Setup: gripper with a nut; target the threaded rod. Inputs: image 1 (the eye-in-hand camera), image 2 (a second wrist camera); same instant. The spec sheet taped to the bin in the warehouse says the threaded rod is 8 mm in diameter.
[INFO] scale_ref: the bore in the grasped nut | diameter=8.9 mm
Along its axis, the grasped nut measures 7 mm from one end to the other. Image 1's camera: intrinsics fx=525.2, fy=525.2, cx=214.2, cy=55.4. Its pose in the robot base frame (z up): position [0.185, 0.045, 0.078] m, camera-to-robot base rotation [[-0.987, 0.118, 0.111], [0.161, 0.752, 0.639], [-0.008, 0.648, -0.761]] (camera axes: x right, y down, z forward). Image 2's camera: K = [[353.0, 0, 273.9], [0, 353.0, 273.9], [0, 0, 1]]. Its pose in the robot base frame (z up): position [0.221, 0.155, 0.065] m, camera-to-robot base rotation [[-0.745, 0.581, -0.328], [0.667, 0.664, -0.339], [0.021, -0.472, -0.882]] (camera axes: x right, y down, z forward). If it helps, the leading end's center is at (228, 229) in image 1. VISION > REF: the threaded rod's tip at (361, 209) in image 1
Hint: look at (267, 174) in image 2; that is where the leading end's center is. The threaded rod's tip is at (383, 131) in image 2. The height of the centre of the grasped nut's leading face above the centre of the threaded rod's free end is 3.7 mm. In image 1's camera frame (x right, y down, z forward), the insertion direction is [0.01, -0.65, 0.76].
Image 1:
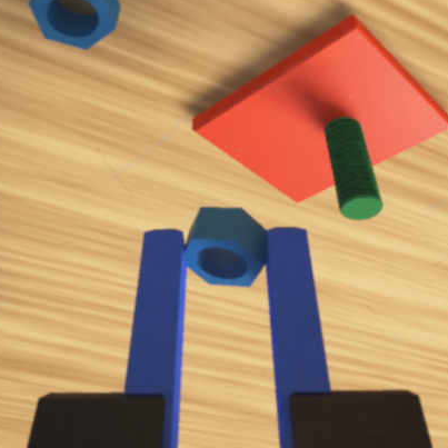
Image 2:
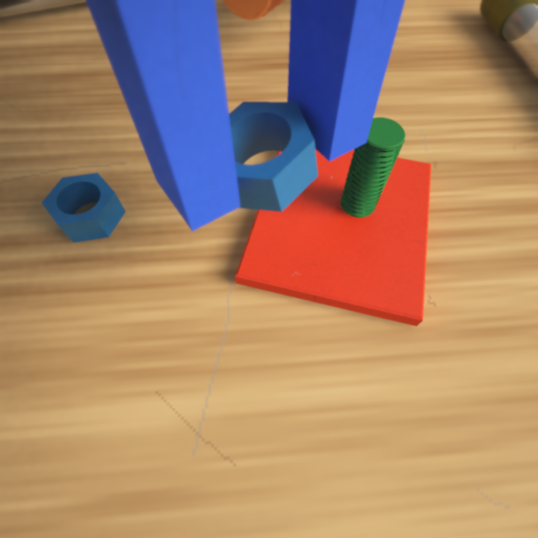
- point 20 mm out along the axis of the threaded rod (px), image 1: (388, 323)
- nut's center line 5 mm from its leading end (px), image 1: (223, 254)
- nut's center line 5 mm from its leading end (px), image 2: (259, 148)
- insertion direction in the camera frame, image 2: [-0.02, 0.47, 0.88]
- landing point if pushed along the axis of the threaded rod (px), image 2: (267, 191)
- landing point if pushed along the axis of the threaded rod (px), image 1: (228, 211)
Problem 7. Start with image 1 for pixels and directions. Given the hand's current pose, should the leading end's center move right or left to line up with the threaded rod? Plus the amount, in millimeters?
right, 24 mm
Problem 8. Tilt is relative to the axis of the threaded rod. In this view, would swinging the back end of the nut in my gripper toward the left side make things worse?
Yes
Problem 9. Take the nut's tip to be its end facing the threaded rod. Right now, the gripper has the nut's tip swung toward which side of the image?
Right
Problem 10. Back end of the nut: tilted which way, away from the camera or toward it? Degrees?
Toward the camera, 6°
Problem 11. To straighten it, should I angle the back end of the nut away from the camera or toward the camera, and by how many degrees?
Away from the camera, 6 degrees
